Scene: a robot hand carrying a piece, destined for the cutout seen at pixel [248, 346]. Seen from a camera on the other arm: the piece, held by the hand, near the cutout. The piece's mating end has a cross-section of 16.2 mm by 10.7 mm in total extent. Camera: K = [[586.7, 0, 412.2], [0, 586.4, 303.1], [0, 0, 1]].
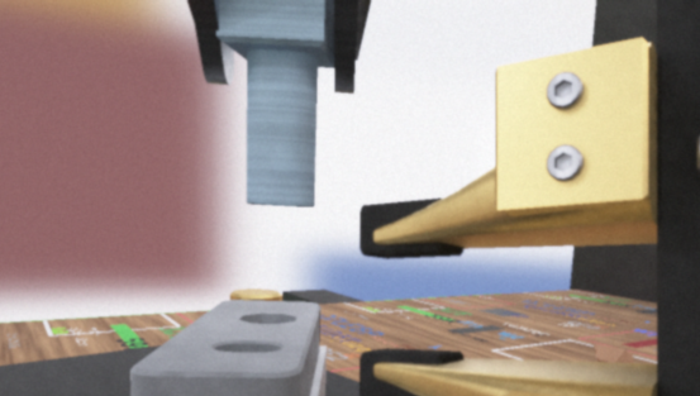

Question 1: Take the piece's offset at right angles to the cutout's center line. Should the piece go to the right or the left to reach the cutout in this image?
The left

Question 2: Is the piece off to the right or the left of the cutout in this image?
The right

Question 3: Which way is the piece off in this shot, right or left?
It's off to the right.

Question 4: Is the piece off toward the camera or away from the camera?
toward the camera

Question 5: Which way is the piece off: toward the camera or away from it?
Toward the camera, 12.8 mm.
